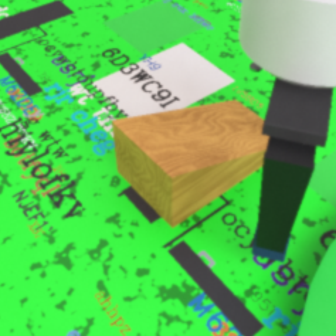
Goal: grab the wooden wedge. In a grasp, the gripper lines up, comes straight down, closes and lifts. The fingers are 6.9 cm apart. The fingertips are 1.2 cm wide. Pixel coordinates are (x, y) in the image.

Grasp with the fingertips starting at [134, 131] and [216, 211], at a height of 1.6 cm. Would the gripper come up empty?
No
